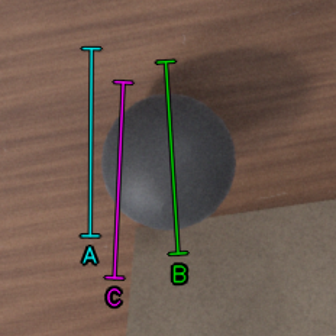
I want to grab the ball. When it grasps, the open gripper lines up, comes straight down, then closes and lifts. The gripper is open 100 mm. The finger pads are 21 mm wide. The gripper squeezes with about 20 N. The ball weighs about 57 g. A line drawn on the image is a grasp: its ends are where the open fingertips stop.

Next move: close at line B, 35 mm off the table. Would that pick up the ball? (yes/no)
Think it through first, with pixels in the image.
Open fingertips: (165, 61) and (178, 253)
Way in: clear.
The fingers overlap it by 21 mm from their tips.
Width at the pads: 54 mm
Once gripped, the pads press on it about 10° from head-on.
Weight: about 57 g
Center of mass: (169, 160), 2 mm horizontally from the middle of where it's gripped
The pads can hold that.
Answer: yes
